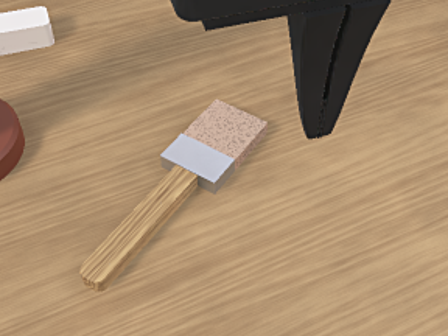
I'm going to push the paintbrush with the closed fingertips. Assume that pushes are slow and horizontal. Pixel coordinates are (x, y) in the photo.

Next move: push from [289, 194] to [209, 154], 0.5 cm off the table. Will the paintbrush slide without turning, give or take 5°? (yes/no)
no
